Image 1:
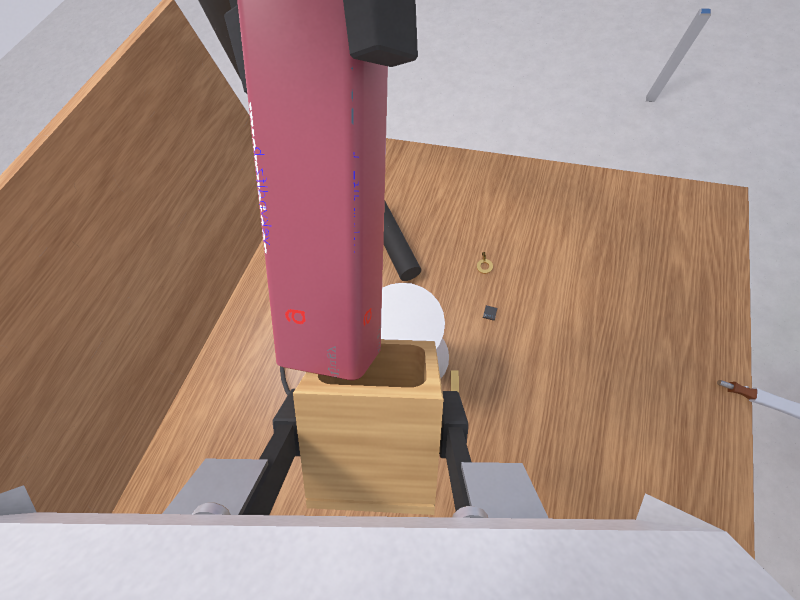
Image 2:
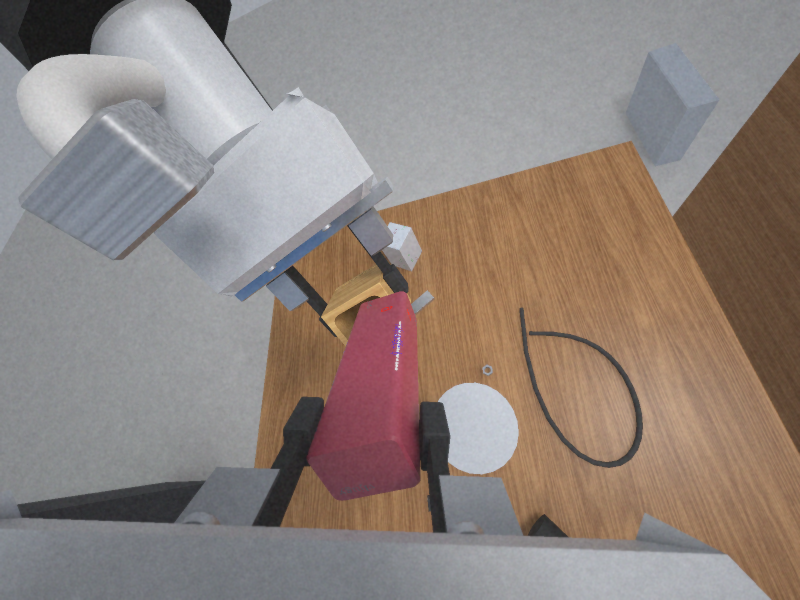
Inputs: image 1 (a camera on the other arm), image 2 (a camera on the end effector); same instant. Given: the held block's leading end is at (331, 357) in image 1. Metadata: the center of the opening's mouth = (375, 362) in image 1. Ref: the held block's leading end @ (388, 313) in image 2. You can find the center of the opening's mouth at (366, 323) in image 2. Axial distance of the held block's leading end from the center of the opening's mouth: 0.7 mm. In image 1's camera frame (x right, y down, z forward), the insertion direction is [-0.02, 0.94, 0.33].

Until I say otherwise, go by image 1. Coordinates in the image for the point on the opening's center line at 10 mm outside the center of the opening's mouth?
(375, 331)
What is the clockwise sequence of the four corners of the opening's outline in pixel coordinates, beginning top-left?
(335, 341), (424, 345), (427, 388), (312, 383)
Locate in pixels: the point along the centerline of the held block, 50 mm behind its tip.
(324, 177)
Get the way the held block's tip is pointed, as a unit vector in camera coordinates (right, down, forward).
[-0.05, 0.94, 0.34]
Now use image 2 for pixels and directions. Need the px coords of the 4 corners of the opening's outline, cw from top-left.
(330, 319), (377, 292), (402, 327), (357, 352)
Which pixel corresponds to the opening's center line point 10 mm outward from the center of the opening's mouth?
(364, 333)
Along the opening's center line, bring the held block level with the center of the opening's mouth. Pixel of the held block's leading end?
(388, 312)
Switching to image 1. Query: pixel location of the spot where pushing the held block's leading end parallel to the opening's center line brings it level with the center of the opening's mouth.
(331, 359)
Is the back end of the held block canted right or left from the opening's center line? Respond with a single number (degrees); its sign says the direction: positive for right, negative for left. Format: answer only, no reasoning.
1
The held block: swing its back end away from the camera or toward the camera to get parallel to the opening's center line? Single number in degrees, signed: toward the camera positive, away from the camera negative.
-1
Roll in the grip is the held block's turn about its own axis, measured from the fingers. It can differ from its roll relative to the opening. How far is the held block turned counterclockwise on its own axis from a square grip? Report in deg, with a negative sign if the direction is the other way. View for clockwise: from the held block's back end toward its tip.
22
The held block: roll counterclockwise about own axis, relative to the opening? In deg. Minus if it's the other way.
-12
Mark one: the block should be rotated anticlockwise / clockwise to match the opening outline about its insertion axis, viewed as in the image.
anticlockwise
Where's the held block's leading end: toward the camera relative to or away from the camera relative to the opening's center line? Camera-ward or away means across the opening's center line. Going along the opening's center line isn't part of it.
Away
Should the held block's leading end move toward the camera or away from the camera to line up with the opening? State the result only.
Toward
